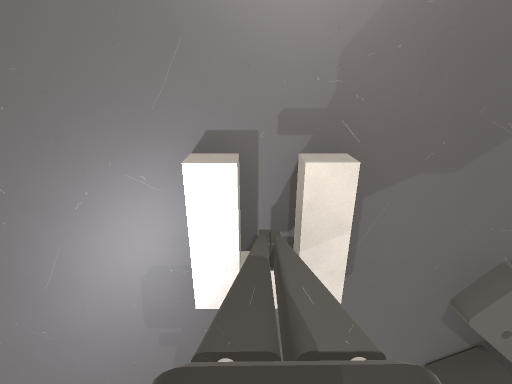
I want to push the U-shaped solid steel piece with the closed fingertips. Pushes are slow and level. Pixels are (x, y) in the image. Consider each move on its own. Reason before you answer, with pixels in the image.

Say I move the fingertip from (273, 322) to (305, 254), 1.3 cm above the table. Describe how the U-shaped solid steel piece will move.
Center of mass: (268, 241)
Looking along the push, its line passes 2.6 cm right of the center of mass.
Pushing on the right turns it counterclockwise.
Answer: It slides, and turns counterclockwise by about 20° (seen from above).

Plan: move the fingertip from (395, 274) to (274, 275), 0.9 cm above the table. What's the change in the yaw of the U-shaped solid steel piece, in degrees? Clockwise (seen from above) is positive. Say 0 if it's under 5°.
Center of mass: (268, 241)
Looking along the push, its line passes 2.8 cm left of the center of mass.
Pushing on the left turns it clockwise.
Answer: 21

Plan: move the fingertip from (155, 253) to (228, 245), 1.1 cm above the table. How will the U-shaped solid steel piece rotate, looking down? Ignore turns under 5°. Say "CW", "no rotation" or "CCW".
Center of mass: (268, 241)
The line of the push goes through the center of mass.
That leaves almost no lever to turn it.
Answer: no rotation

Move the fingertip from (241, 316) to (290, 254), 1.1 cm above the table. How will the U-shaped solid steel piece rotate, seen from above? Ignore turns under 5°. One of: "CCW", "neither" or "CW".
Center of mass: (268, 241)
Looking along the push, its line passes 1.7 cm right of the center of mass.
Pushing on the right turns it counterclockwise.
Answer: CCW

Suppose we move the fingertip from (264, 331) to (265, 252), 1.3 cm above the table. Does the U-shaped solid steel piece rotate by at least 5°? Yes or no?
Center of mass: (268, 241)
Looking along the push, its line passes 0.2 cm left of the center of mass.
That leaves almost no lever to turn it.
Answer: No
